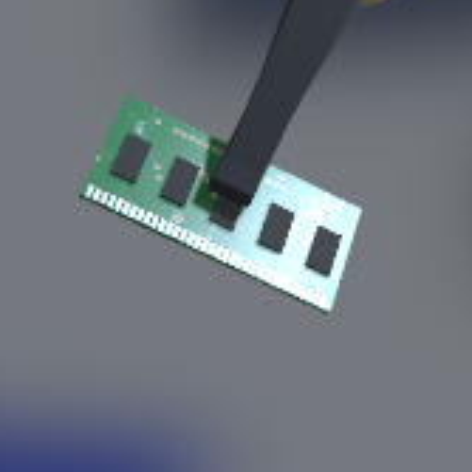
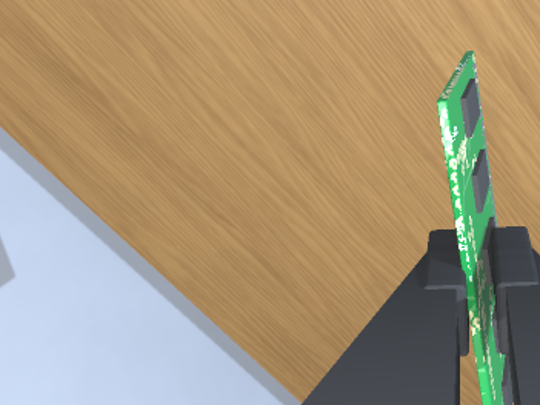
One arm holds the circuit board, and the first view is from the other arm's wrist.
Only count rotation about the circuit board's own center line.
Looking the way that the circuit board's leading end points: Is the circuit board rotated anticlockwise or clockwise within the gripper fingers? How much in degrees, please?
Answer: 5° anticlockwise
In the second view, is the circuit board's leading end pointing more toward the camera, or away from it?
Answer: away
